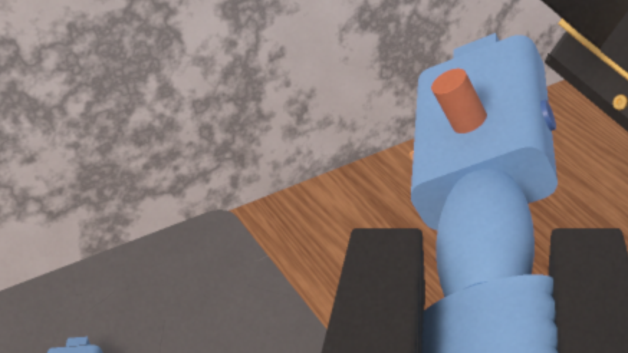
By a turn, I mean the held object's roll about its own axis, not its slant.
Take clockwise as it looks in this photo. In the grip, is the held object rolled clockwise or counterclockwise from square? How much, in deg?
23° counterclockwise

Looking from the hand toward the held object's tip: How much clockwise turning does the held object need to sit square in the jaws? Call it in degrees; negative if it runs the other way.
23

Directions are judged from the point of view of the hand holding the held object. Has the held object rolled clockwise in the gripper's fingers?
no

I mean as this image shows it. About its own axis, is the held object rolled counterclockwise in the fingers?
yes
